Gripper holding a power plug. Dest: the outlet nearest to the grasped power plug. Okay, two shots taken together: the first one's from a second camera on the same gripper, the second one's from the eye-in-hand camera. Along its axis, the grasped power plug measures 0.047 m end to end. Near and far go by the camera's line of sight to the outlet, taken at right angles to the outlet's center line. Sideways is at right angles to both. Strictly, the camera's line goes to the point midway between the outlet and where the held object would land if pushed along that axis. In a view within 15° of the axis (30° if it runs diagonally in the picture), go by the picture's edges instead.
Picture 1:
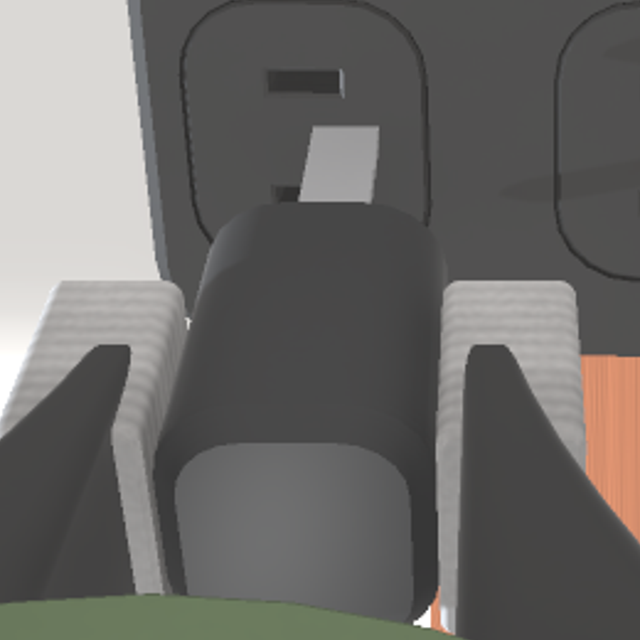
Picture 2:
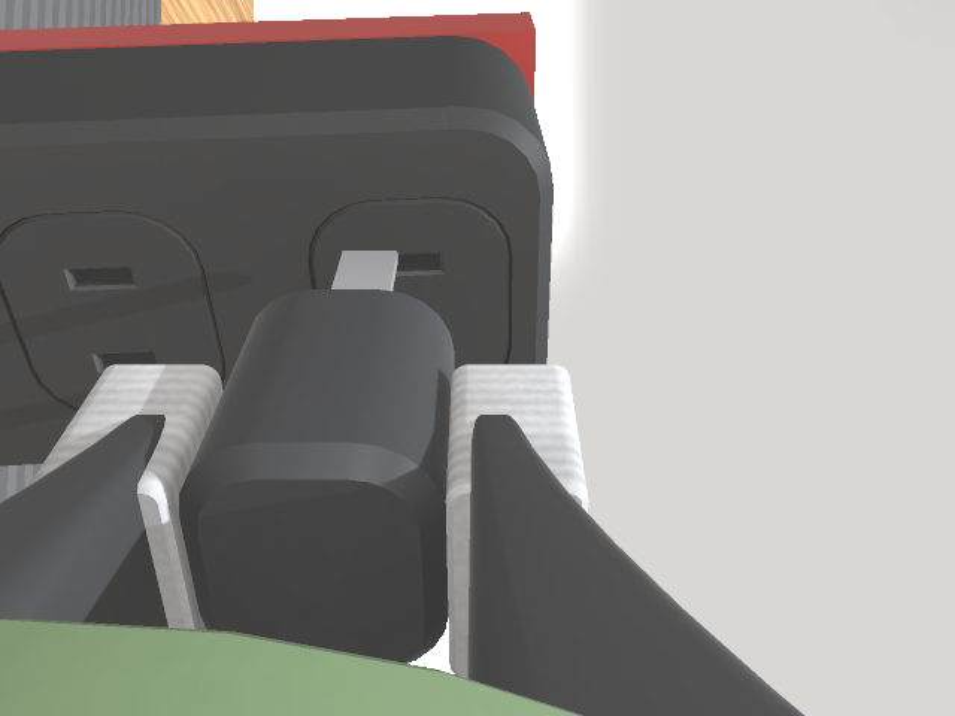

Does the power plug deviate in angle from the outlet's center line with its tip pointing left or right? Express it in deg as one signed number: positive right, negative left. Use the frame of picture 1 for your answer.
-6
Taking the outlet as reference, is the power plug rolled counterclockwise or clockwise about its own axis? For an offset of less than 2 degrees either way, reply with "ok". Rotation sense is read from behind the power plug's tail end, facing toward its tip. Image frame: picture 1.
ok
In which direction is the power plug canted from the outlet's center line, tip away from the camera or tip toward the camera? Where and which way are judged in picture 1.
Toward
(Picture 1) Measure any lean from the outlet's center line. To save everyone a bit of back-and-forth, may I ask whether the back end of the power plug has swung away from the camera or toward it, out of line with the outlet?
Away
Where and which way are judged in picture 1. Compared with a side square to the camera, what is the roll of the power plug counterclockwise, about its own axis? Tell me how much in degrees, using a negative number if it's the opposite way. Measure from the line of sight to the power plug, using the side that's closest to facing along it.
10
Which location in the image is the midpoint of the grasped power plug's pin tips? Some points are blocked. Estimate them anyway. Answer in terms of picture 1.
(349, 186)
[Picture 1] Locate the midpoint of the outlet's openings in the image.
(306, 141)
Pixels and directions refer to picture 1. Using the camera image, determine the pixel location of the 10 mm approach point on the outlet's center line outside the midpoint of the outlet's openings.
(288, 187)
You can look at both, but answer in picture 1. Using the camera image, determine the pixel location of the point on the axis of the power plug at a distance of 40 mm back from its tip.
(306, 482)
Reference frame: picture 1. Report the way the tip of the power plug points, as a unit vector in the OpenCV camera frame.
[0.00, -0.49, 0.87]
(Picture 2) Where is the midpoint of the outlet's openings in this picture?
(413, 307)
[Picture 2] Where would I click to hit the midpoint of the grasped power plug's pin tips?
(373, 303)
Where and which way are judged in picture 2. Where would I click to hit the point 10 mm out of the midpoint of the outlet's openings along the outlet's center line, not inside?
(414, 356)
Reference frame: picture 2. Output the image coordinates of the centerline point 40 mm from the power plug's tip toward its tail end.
(327, 526)
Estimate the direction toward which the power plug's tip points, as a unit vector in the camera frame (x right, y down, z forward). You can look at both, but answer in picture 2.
[0.00, -0.51, 0.86]
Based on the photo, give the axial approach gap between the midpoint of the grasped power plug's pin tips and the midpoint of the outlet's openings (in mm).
3 mm
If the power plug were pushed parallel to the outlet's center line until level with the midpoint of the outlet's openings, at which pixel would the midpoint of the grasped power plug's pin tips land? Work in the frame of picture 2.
(374, 288)
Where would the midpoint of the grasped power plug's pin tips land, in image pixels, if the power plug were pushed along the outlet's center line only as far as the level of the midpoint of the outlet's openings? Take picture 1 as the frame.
(354, 171)
